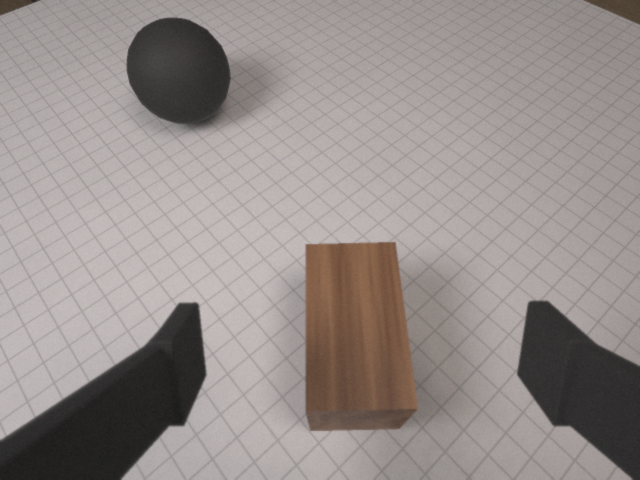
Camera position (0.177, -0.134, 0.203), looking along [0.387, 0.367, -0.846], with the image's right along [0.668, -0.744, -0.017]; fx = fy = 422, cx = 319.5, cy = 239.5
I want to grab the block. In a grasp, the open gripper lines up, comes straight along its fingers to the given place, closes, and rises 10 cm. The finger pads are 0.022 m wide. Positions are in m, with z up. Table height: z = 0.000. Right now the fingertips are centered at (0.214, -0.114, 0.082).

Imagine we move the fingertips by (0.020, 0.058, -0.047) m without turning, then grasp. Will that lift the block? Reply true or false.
false
